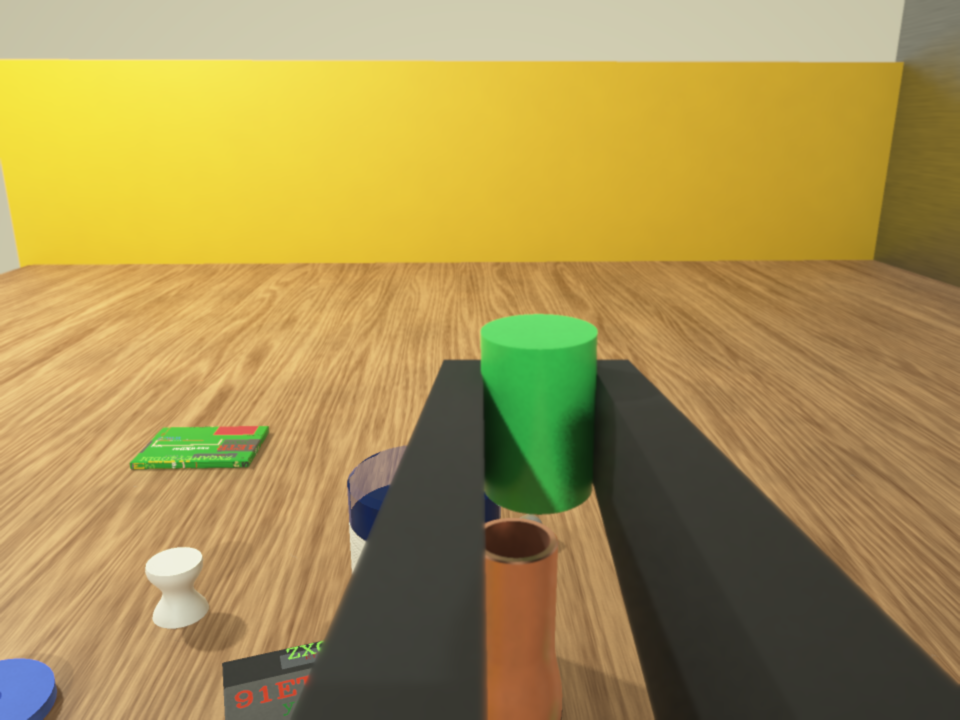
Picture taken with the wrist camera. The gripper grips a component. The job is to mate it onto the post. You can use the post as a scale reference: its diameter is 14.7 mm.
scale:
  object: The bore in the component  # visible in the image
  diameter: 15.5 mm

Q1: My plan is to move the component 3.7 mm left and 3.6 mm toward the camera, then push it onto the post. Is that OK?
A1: No. Swing the component's rear end 2 degrees away from the camera, pivoting on its lower end. Then make that move, and guide it straight on.
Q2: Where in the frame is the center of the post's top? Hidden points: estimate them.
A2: x=514, y=538
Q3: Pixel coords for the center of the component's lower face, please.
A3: x=537, y=487
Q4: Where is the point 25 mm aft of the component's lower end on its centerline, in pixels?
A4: x=538, y=347
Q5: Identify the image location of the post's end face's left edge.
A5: x=470, y=537
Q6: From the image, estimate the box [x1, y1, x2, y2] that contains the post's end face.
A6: [470, 517, 558, 562]
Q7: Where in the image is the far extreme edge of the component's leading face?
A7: x=537, y=462
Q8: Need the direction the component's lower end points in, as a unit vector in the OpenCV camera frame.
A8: [0.02, 0.94, 0.34]
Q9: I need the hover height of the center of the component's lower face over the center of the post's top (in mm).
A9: 7.9 mm
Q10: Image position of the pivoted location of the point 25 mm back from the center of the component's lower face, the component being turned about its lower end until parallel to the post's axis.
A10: x=541, y=345
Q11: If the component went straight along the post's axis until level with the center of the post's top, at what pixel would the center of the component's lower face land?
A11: x=536, y=528
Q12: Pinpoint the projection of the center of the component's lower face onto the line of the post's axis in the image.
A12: x=515, y=496
